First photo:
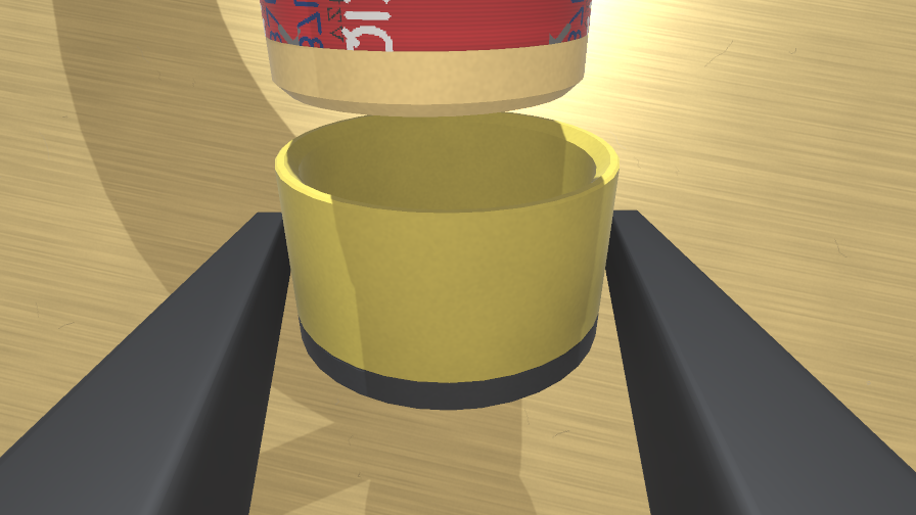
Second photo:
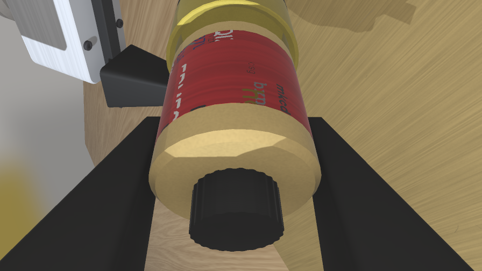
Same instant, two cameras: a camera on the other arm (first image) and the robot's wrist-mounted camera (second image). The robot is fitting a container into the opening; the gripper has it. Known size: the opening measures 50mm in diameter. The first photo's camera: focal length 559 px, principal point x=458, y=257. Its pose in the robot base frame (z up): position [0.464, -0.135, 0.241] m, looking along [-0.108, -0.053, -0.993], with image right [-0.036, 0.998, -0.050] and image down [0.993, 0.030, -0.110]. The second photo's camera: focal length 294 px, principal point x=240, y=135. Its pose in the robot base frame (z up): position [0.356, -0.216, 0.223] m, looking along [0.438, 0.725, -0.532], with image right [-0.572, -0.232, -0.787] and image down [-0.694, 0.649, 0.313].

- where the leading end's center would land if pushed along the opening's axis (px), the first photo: x=431, y=148
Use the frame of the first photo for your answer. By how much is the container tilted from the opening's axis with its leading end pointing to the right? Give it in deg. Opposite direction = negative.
0
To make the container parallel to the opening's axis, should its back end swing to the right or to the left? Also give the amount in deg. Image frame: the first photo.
0 degrees
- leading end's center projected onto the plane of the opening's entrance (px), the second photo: x=232, y=60
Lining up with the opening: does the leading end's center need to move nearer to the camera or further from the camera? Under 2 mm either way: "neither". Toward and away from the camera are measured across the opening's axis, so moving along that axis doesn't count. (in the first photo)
neither
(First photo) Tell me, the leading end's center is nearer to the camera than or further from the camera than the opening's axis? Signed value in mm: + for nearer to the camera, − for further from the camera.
0
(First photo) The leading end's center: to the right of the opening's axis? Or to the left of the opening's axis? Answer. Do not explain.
left
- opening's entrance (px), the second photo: x=232, y=65
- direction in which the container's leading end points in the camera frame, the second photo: [-0.03, -0.75, 0.66]
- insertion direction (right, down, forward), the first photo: [0.00, 0.88, 0.47]
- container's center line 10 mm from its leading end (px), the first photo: x=428, y=15
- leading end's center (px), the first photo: x=430, y=83
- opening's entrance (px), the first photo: x=447, y=147
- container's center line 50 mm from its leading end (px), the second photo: x=235, y=181
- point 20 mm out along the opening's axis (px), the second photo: x=233, y=96
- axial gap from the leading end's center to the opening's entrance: 11 mm
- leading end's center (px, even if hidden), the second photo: x=233, y=75
